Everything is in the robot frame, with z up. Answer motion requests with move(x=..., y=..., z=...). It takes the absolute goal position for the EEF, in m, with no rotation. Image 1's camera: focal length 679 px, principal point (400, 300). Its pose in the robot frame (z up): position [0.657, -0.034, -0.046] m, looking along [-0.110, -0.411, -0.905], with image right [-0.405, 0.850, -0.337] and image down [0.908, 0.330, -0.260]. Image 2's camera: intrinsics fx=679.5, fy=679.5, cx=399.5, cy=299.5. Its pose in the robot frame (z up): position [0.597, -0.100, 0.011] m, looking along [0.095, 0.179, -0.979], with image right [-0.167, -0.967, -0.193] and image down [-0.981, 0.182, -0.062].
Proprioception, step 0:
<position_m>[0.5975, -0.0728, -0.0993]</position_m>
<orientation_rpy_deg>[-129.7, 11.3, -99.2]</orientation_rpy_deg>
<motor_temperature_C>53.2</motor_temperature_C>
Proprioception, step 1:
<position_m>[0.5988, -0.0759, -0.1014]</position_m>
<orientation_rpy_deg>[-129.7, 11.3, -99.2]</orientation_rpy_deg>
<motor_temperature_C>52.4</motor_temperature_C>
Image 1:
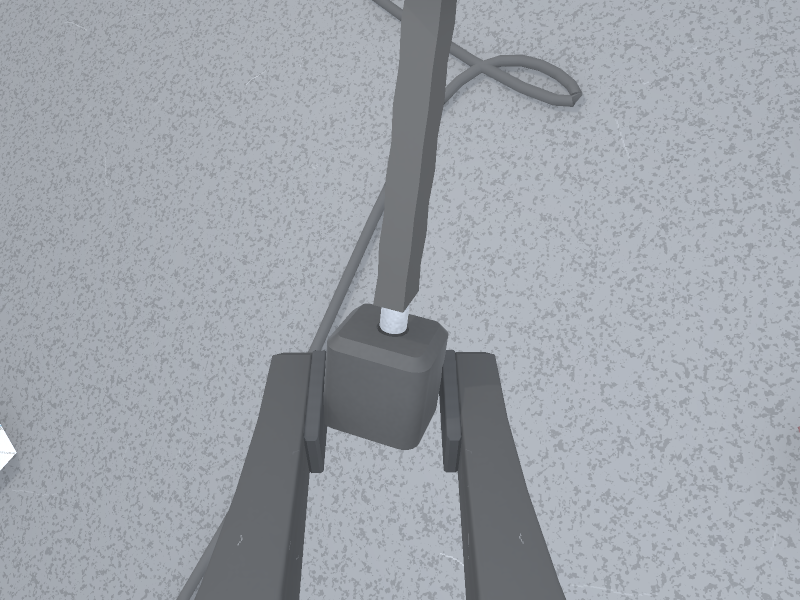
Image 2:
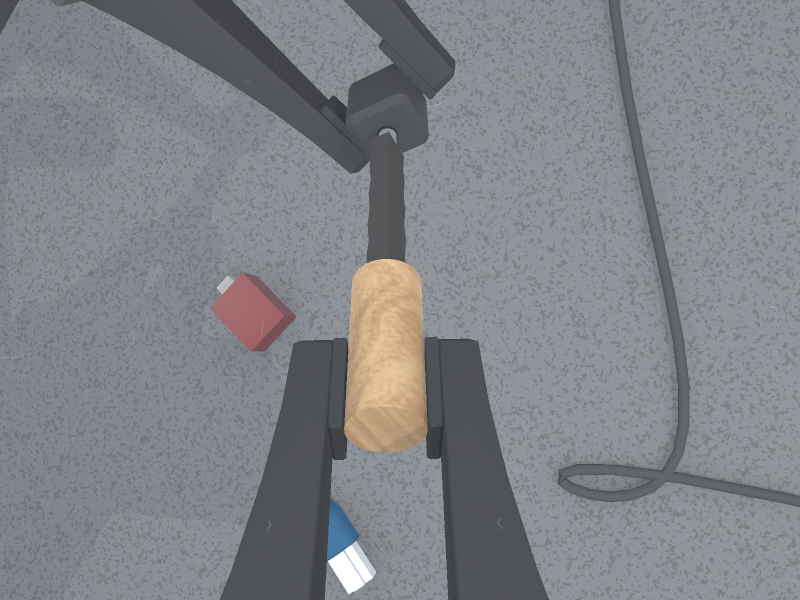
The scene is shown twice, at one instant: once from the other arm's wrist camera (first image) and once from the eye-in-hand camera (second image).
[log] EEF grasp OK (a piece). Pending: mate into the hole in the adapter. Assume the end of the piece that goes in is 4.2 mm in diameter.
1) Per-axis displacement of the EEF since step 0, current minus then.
[0.0013, -0.0031, -0.0021]
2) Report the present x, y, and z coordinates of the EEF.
[0.5988, -0.0759, -0.1014]
